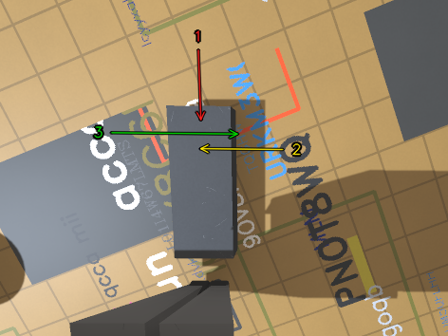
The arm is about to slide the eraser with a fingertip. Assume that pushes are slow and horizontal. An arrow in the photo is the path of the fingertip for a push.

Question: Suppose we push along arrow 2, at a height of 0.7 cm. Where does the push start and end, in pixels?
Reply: From (282, 149) to (200, 148)

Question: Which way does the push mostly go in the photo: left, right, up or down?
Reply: left

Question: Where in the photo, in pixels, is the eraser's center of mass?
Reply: (205, 183)

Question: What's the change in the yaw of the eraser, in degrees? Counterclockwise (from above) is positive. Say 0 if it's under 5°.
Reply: 34
